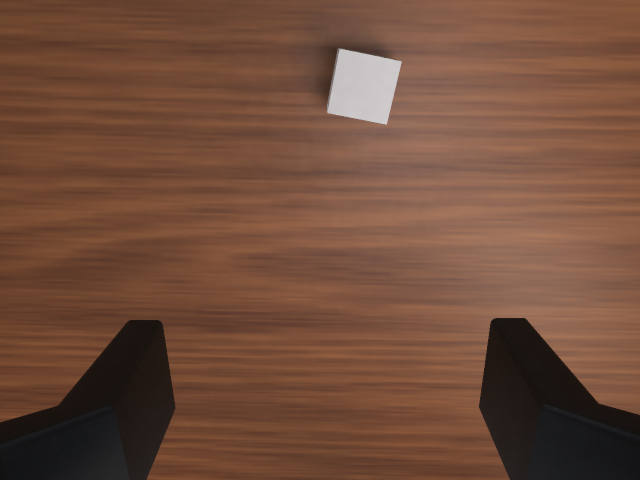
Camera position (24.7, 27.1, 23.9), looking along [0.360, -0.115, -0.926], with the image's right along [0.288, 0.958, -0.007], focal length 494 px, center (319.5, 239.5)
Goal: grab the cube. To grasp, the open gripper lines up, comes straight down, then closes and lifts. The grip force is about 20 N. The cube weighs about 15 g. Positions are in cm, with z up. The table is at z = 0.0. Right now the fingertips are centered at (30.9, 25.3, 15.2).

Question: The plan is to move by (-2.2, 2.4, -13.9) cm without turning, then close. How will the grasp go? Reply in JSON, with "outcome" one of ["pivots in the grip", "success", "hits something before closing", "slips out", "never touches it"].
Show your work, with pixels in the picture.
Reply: Open fingertips: (289, 126) and (437, 125)
Their height above the table: 1.3 cm
Way in: clear.
The fingers overlap it by 1.3 cm from their tips.
Width at the pads: 2.5 cm
Once gripped, the pads press on it about 5° from head-on.
Weight: about 15 g
Center of mass: (361, 84), 1.1 cm horizontally from the middle of where it's gripped
The pads can hold that.
Answer: {"outcome": "success"}

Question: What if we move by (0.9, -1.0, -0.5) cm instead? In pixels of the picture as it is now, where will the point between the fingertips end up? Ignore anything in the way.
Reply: (294, 396)

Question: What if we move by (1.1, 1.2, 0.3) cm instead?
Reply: (395, 402)

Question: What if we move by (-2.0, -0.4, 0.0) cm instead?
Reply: (277, 291)

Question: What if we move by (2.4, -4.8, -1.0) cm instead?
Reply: (176, 458)
